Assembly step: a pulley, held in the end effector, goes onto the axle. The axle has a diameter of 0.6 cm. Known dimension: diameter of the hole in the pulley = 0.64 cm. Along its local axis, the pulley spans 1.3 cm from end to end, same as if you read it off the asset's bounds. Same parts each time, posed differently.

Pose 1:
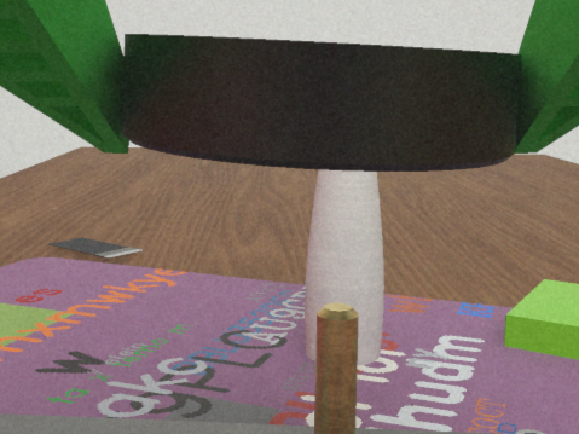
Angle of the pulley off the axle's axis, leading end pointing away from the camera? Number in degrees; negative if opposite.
2
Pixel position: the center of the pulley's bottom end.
(318, 143)

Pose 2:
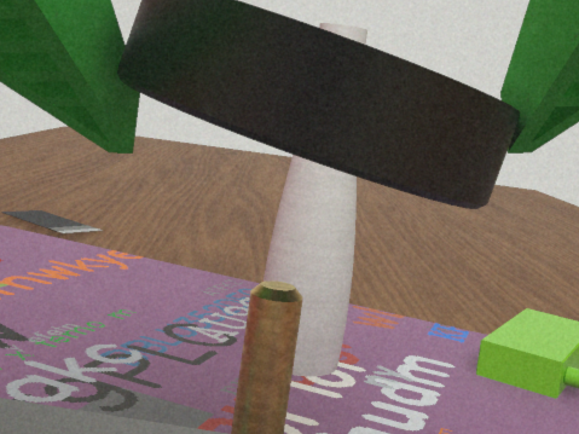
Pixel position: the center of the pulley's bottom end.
(301, 141)

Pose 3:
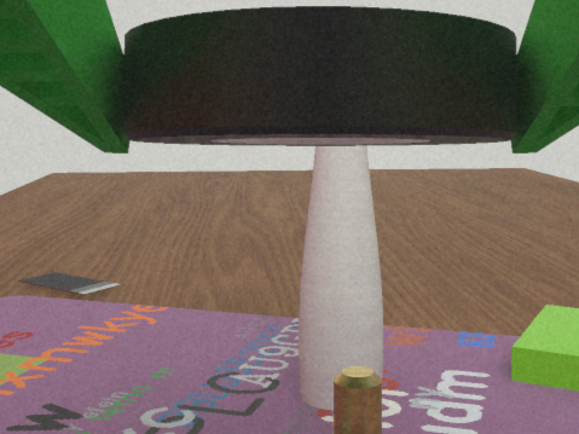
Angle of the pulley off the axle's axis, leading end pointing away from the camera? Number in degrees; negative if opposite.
-5
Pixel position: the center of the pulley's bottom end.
(320, 141)

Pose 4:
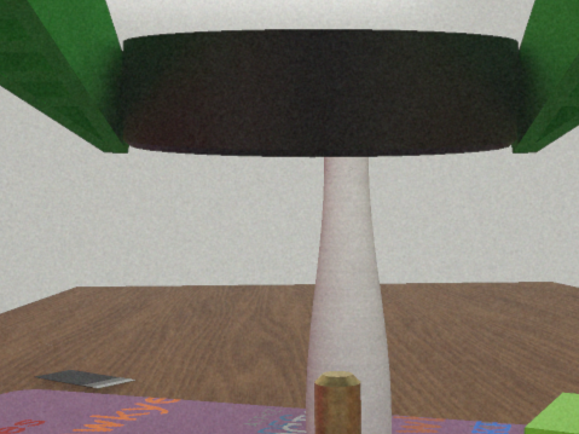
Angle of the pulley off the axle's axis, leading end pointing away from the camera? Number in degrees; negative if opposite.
9
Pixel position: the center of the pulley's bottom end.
(320, 142)

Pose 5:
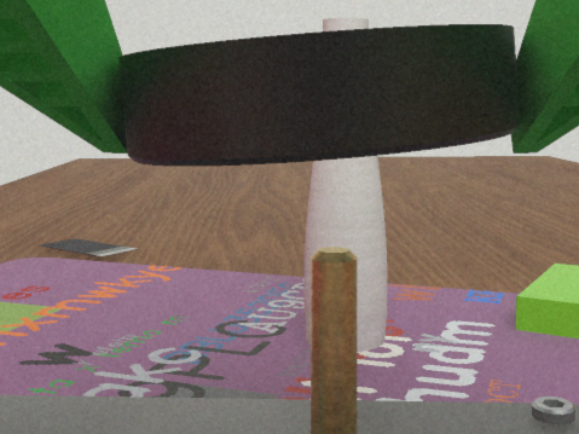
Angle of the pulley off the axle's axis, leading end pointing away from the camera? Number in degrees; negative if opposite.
1
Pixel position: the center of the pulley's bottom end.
(323, 142)

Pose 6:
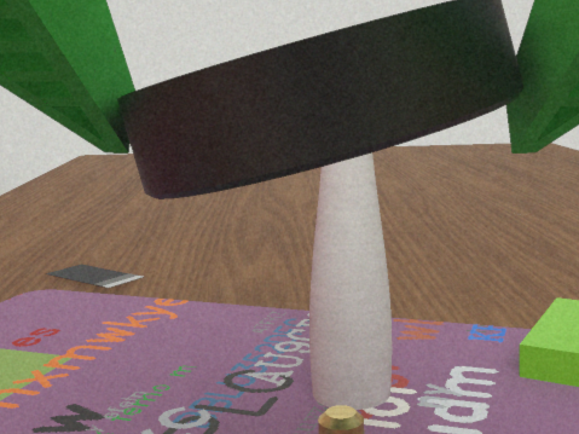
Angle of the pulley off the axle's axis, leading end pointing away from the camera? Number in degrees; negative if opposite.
-1
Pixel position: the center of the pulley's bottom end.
(334, 142)

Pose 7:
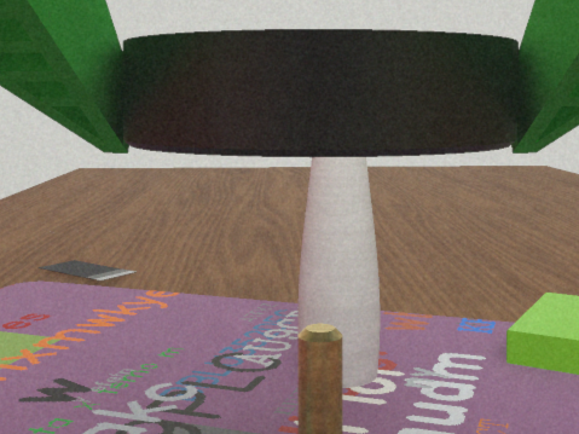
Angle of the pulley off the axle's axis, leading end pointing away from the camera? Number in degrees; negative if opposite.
0
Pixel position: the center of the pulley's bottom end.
(320, 142)

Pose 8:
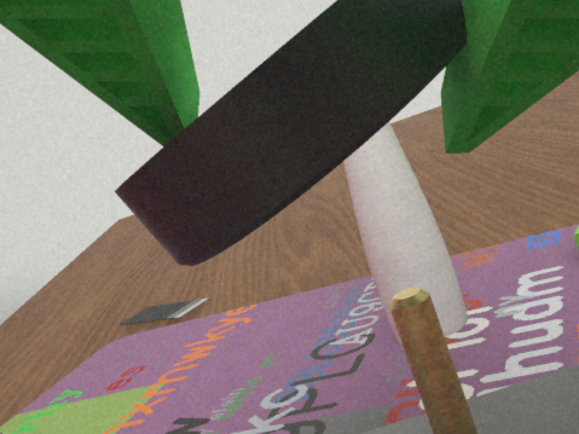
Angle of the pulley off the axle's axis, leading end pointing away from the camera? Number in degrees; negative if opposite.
2
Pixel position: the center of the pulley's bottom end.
(330, 138)
